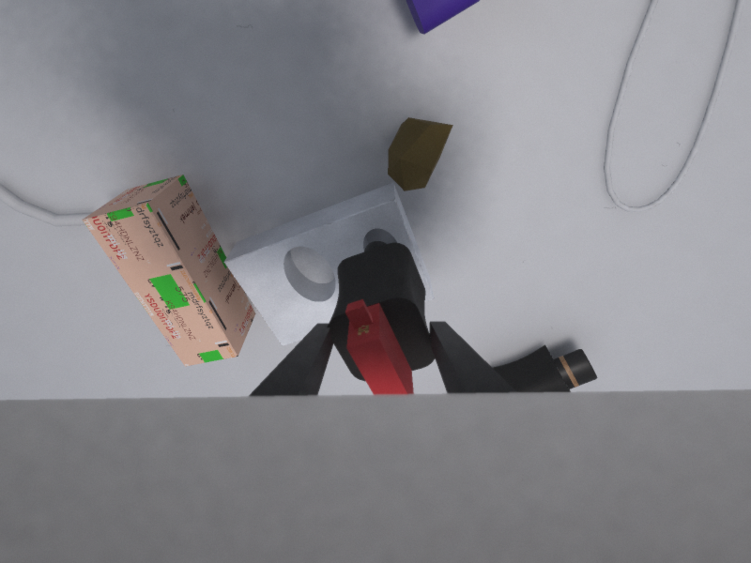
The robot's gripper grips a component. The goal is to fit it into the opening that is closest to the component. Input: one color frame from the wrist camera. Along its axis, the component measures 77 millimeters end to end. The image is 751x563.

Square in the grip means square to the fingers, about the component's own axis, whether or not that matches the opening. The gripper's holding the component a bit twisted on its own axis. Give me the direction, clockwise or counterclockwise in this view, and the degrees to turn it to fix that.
Clockwise, 20°
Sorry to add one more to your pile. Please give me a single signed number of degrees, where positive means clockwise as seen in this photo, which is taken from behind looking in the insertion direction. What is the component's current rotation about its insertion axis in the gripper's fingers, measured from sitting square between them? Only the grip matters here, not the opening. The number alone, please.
-20
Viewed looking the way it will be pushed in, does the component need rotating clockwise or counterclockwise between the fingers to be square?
clockwise
